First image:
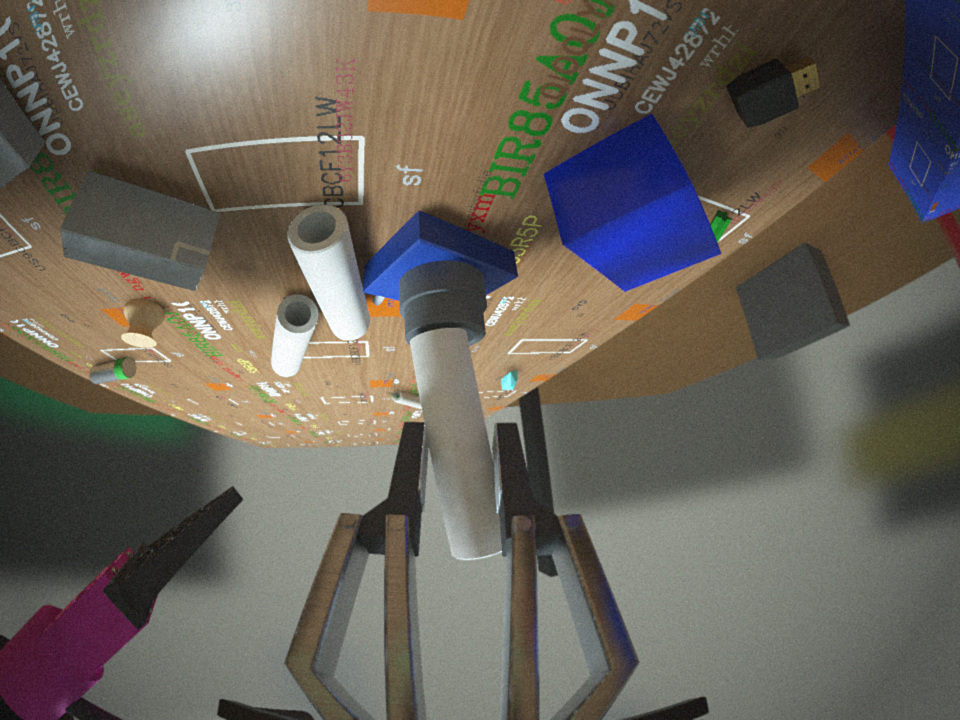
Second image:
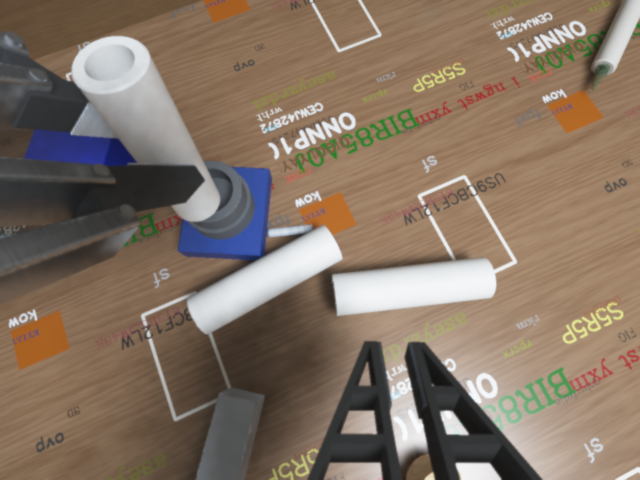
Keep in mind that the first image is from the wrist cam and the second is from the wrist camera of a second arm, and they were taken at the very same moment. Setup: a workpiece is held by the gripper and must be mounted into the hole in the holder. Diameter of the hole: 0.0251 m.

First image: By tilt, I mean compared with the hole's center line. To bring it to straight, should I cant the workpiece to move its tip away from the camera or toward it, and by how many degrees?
Tip away from the camera, 4°
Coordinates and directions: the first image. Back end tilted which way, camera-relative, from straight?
Away from the camera.
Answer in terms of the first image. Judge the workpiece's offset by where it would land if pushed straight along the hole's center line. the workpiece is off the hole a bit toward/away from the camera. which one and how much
toward, 8 mm
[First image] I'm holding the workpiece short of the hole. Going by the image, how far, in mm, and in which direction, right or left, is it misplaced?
3 mm, left
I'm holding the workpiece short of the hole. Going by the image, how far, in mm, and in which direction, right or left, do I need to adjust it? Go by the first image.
3 mm, right
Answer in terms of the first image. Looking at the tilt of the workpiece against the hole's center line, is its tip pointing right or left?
left
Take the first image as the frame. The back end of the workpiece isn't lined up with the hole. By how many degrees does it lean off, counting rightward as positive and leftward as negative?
+6°
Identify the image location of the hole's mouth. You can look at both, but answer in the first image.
(445, 338)
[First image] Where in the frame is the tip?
(438, 337)
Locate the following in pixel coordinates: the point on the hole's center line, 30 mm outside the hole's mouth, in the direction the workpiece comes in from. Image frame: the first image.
(451, 407)
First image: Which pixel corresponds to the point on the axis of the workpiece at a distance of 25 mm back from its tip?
(449, 398)
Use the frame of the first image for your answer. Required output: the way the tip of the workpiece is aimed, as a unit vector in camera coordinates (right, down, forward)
[-0.20, -0.96, 0.21]
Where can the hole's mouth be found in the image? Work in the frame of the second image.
(208, 190)
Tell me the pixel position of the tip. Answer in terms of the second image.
(197, 201)
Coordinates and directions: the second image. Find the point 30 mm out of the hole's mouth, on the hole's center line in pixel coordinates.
(189, 163)
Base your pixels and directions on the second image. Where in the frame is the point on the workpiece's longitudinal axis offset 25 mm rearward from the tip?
(180, 174)
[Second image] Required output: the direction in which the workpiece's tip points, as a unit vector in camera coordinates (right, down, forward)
[0.01, 0.39, 0.92]
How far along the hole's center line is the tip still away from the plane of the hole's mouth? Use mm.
3 mm
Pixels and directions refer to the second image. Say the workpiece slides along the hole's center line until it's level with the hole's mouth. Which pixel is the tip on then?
(198, 202)
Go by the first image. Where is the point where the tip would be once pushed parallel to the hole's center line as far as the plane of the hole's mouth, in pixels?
(437, 331)
